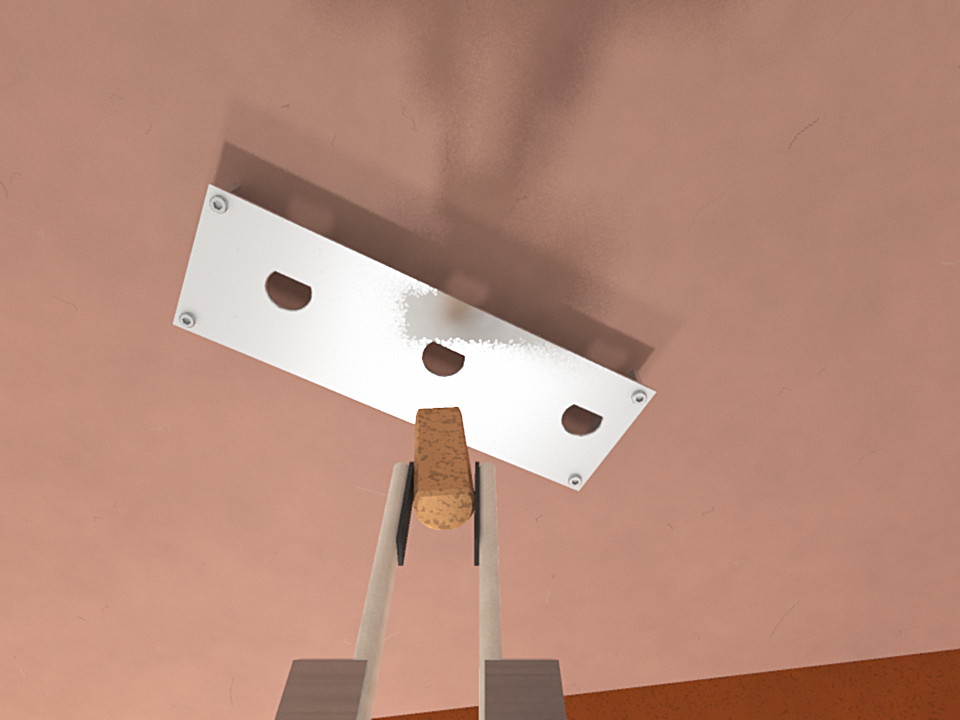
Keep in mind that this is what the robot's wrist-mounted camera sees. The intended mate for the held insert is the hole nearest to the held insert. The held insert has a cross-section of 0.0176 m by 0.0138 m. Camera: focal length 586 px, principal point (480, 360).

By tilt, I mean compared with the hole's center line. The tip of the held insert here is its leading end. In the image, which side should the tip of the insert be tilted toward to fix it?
Right
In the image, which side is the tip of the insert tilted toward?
Left
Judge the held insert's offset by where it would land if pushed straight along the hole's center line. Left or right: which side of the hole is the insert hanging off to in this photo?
right
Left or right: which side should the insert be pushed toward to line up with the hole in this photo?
left
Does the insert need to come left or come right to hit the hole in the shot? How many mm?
Left, 2 mm
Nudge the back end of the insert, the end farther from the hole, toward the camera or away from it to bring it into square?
Away from it
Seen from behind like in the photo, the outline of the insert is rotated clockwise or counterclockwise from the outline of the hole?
counterclockwise
